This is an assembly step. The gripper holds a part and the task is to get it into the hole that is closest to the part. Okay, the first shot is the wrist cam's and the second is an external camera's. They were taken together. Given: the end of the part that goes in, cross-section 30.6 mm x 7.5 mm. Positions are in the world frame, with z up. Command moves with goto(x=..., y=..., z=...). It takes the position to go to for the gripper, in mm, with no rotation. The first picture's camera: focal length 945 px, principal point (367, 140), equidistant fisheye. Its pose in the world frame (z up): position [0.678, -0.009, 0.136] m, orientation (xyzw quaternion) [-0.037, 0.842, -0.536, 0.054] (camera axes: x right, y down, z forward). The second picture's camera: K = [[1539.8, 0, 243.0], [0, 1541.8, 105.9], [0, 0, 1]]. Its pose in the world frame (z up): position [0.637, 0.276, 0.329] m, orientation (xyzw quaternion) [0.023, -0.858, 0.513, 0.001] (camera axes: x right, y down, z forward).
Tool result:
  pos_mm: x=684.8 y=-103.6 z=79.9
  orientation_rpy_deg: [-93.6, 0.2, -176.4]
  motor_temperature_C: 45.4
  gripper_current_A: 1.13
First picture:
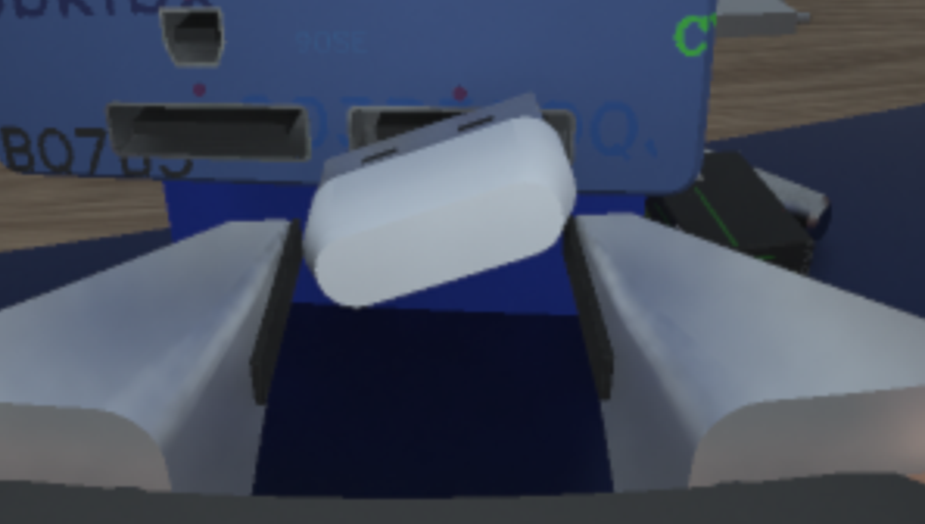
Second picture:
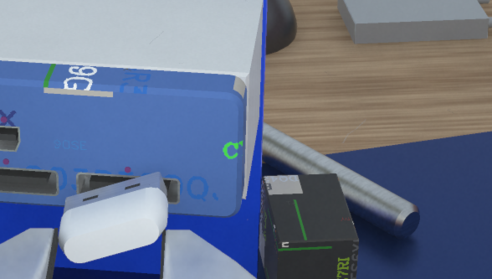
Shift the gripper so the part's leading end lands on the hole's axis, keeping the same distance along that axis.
goto(x=681.8, y=-103.5, z=79.9)
